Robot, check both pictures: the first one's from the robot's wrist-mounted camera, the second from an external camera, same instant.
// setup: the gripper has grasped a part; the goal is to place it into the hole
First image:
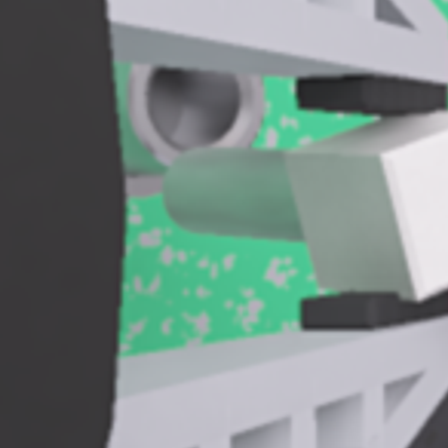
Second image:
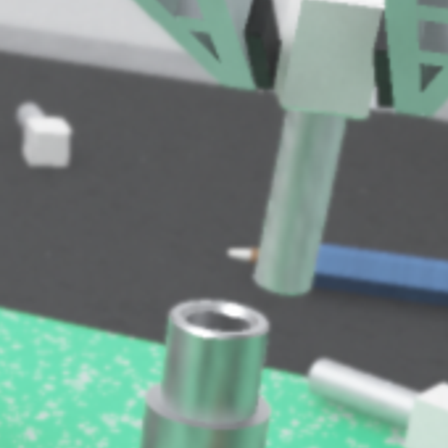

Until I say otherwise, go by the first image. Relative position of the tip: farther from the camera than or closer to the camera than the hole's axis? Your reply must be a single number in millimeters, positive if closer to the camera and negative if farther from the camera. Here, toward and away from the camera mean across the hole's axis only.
5.0
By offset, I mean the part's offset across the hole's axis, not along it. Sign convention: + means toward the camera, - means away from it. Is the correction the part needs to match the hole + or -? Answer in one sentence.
The correction is -.
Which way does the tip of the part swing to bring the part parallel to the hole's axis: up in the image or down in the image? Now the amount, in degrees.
Down, 3°
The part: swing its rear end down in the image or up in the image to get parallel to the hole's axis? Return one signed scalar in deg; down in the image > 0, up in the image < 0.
-3
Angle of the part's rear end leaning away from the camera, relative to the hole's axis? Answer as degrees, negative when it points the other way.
0
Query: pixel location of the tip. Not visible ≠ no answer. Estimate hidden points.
(199, 190)
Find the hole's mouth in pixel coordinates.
(200, 97)
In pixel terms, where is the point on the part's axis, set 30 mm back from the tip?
(395, 200)
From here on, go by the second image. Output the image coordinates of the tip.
(281, 285)
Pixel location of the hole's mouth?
(219, 317)
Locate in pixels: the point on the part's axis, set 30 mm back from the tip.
(327, 61)
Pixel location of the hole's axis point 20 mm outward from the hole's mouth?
(238, 177)
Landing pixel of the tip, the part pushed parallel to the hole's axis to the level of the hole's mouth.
(273, 339)
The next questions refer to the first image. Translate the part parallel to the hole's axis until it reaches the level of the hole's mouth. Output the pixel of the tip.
(156, 192)
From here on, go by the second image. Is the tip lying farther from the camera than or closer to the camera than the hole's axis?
Closer
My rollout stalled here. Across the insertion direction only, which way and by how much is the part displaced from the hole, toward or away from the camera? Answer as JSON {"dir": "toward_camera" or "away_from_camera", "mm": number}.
{"dir": "toward_camera", "mm": 5.8}
